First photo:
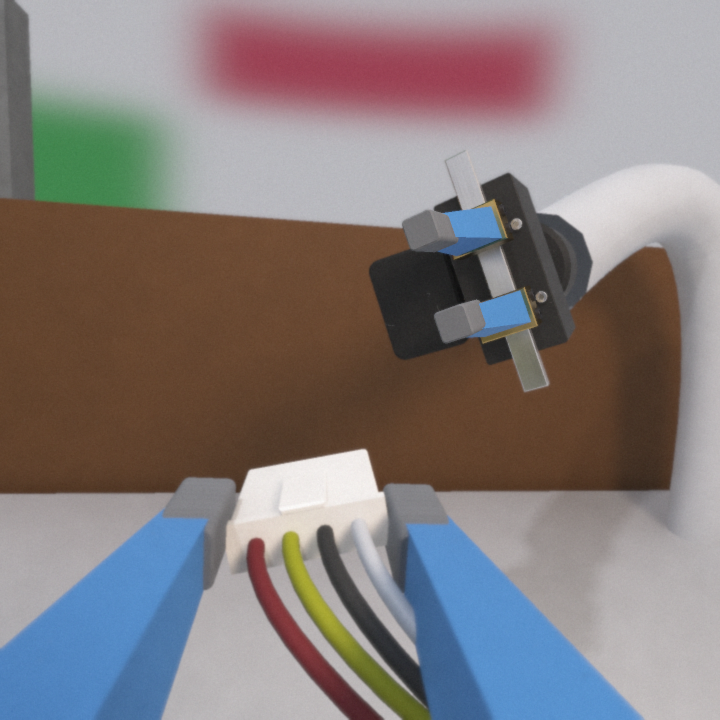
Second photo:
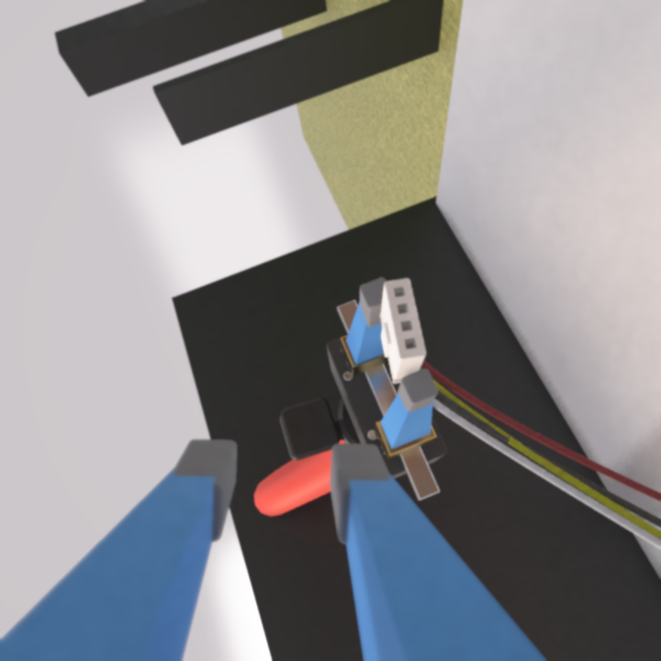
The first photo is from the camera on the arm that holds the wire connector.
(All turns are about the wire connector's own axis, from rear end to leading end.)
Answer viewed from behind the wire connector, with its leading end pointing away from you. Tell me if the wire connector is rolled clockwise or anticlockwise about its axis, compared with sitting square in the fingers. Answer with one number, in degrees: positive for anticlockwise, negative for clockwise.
12.8
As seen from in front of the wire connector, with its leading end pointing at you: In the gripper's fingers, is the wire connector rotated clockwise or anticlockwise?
clockwise
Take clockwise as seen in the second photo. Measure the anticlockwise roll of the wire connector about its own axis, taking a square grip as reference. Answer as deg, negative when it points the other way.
-12.8
